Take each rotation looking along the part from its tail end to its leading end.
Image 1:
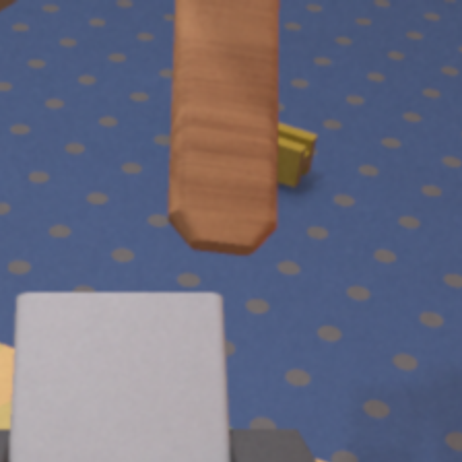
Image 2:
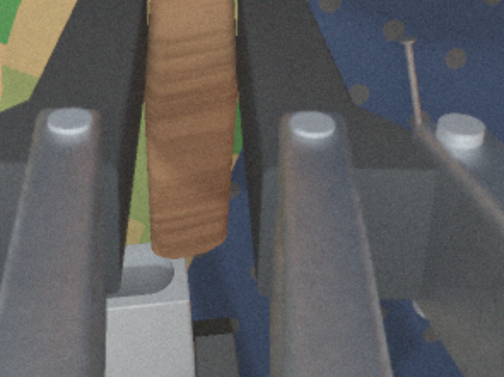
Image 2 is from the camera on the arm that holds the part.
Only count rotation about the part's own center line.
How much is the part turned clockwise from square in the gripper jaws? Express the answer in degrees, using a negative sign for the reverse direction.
-16
